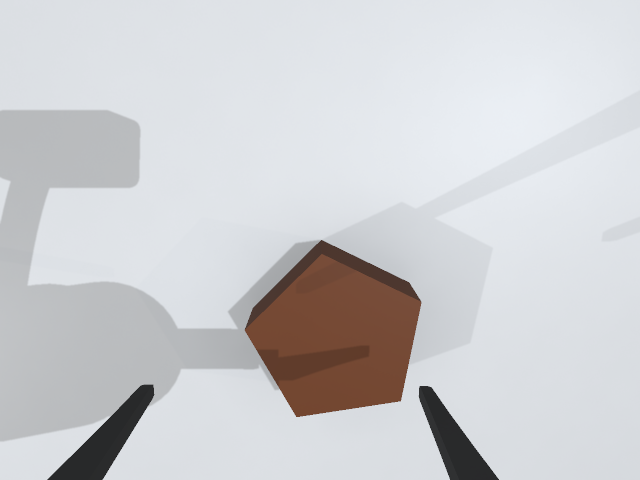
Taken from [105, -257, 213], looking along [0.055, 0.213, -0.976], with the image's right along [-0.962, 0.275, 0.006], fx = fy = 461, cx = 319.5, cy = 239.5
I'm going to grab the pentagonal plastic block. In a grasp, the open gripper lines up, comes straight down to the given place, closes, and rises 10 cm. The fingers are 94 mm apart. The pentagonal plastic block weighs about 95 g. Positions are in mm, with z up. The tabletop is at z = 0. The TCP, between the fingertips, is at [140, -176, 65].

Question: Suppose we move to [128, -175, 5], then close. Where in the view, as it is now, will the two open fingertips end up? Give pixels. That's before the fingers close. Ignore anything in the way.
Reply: [221, 317] and [417, 319]

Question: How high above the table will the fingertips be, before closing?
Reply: 5 mm

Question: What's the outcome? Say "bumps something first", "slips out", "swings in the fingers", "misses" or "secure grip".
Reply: secure grip
